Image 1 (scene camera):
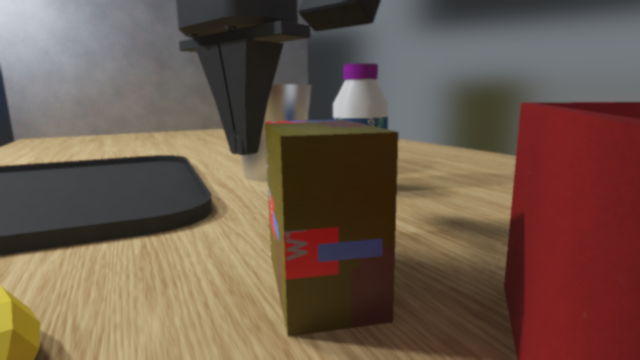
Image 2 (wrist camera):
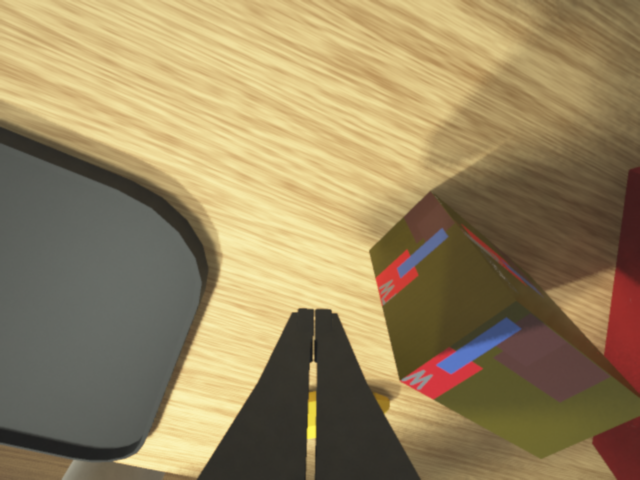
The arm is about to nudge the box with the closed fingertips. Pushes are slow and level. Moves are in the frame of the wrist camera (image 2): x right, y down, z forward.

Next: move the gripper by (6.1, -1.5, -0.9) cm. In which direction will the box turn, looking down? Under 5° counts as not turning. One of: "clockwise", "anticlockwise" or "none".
clockwise

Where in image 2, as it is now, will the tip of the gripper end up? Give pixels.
(506, 280)

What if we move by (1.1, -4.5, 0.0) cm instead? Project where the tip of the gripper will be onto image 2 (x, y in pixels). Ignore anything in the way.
(346, 190)

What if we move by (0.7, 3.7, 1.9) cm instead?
(332, 397)
